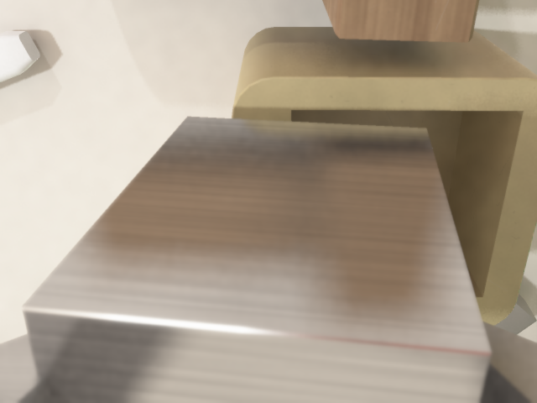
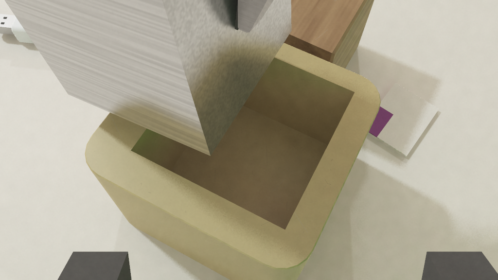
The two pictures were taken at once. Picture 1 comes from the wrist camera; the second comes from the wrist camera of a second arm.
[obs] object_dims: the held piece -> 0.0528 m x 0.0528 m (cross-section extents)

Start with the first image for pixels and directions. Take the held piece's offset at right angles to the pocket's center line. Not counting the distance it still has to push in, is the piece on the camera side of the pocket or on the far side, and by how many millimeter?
On the camera side, 8.8 mm.
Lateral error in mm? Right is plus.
-23.8 mm
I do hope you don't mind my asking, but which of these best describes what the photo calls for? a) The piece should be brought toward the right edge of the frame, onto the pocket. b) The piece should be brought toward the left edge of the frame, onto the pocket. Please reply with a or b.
a
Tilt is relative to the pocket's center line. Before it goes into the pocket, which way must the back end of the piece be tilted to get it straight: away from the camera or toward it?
The back end must be tilted 4° away from the camera.
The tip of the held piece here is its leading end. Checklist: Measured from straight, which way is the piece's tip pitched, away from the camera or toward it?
The tip is pitched 4° away from the camera.
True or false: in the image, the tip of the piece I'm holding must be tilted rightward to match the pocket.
False
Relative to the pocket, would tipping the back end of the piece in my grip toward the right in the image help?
Yes
